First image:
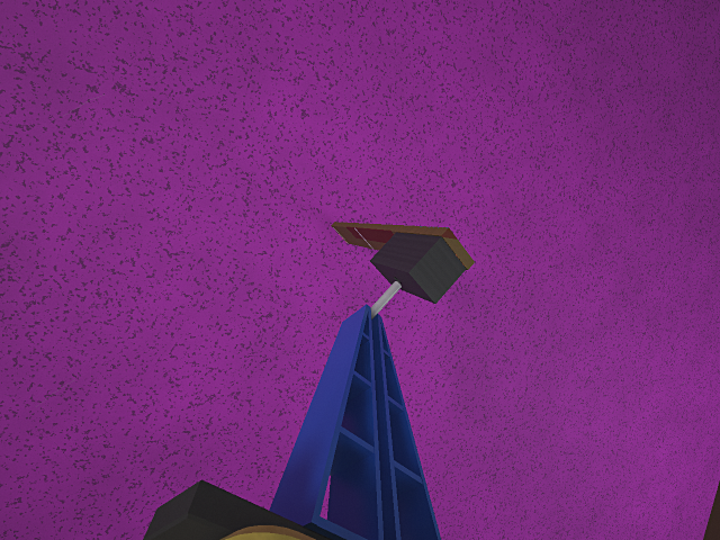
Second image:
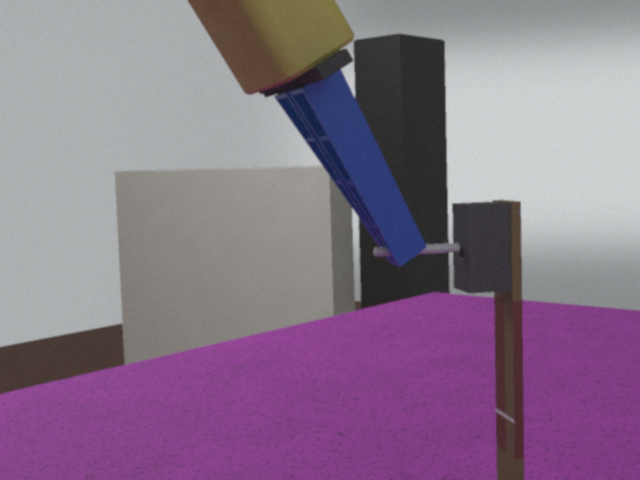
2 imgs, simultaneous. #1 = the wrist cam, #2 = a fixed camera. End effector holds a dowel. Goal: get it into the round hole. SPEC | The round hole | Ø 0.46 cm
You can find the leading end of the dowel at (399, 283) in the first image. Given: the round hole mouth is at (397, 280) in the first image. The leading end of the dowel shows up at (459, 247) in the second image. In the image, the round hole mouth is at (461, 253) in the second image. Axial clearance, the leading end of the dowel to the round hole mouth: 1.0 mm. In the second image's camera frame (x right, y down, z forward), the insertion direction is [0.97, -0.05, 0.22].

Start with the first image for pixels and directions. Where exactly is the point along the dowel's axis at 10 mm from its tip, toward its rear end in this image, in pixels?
(385, 298)

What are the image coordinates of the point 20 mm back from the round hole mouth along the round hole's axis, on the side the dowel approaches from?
(369, 310)

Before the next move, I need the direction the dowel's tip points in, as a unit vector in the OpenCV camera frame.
[0.68, -0.72, 0.16]

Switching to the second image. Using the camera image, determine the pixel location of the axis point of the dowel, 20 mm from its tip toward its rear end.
(418, 249)

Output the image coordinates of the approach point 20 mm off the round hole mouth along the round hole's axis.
(420, 255)

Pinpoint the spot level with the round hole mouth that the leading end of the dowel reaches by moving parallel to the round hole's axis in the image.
(461, 247)

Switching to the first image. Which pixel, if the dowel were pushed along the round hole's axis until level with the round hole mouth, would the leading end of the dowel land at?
(400, 281)

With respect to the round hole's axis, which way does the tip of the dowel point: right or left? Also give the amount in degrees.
0°

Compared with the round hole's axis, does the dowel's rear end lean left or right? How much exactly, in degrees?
0°
